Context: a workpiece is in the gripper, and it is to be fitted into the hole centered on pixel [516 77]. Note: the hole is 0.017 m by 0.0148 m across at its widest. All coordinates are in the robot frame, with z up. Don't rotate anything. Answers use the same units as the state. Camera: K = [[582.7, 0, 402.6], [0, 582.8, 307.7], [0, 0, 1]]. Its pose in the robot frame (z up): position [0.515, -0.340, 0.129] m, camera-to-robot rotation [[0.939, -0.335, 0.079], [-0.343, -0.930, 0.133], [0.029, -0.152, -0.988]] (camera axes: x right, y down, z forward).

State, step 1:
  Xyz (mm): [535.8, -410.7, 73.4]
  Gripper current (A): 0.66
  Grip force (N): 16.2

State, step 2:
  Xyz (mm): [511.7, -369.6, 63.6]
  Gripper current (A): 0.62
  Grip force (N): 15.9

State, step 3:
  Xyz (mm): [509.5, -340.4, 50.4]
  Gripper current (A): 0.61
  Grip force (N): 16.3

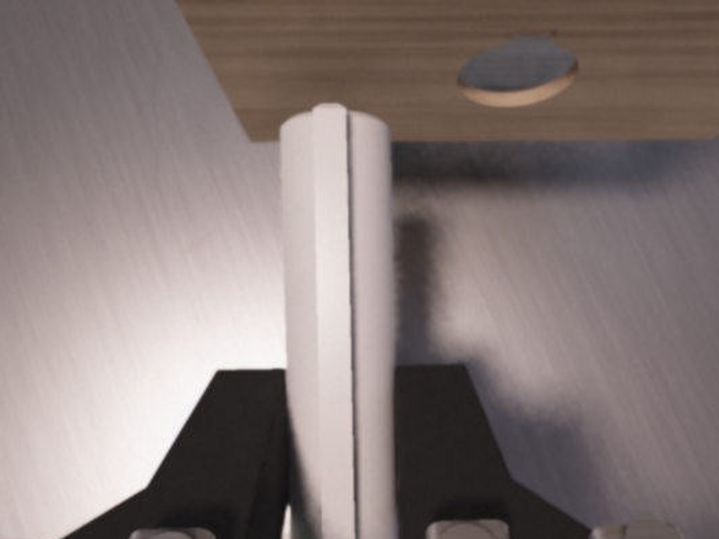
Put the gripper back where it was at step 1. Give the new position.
[535.8, -410.7, 73.4]
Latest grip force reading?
16.3 N
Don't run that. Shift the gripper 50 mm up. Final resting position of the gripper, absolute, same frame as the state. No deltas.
[509.5, -340.4, 100.4]
